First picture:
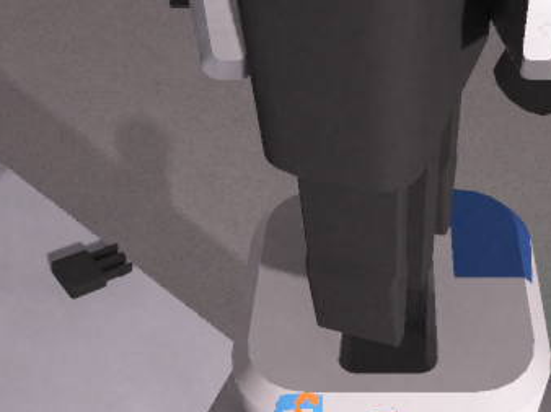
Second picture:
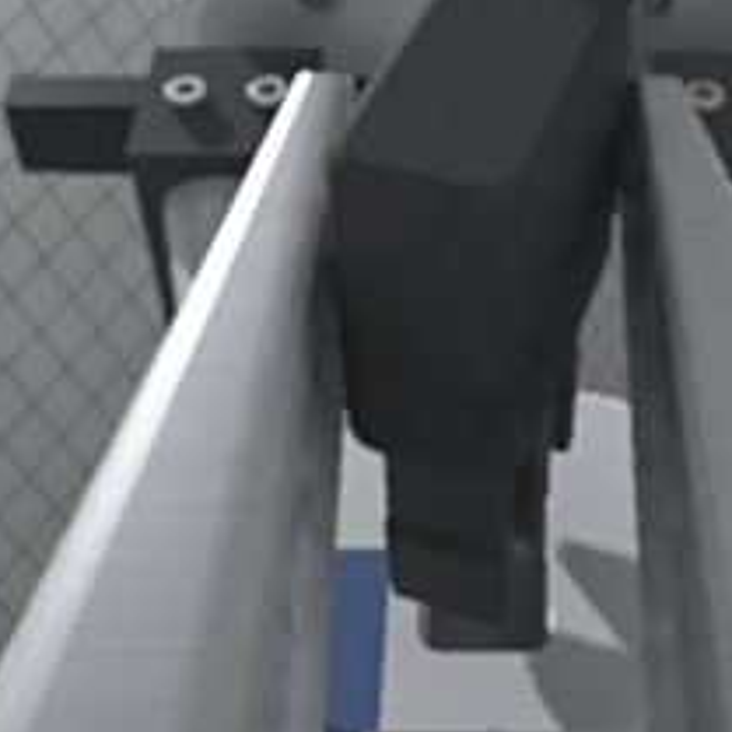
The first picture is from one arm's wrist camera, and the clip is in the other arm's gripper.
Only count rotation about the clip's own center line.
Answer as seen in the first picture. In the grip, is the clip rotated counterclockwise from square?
no
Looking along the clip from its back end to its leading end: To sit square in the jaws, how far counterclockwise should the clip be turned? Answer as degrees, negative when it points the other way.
19
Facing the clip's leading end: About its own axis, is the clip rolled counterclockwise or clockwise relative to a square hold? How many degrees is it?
counterclockwise, 19°
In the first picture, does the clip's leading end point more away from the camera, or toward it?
away
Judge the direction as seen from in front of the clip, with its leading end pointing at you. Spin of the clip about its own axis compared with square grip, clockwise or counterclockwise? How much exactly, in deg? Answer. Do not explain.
counterclockwise, 19°
